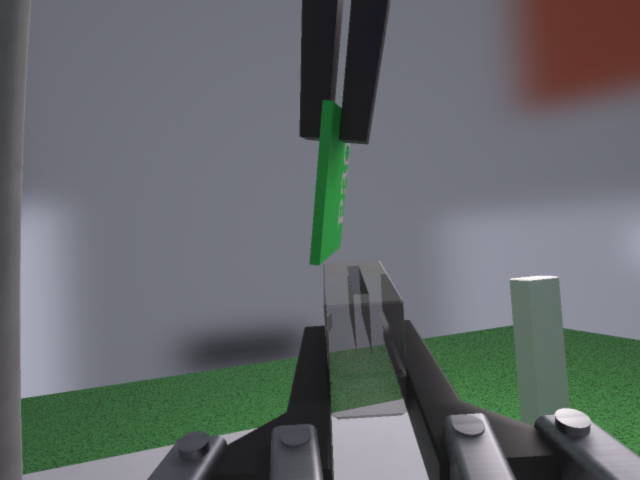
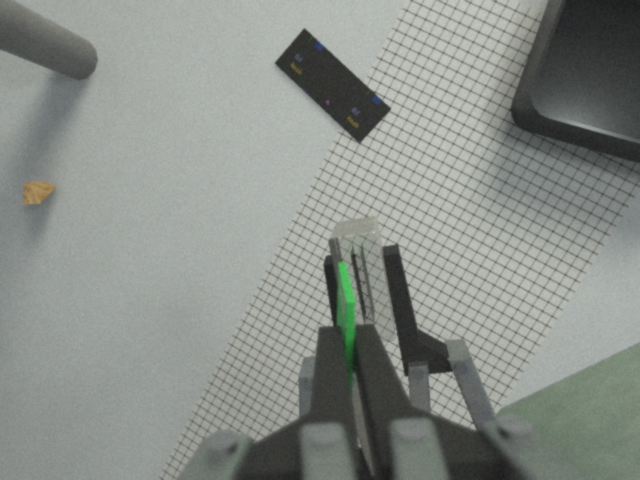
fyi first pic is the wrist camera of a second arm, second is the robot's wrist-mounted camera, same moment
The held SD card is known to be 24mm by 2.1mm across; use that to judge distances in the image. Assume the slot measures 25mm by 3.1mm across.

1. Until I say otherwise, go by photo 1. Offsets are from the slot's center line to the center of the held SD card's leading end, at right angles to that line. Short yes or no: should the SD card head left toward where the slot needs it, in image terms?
No
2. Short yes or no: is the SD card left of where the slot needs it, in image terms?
Yes
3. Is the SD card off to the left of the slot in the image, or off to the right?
It's off to the left.
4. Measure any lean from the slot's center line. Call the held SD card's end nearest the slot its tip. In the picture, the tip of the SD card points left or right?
left
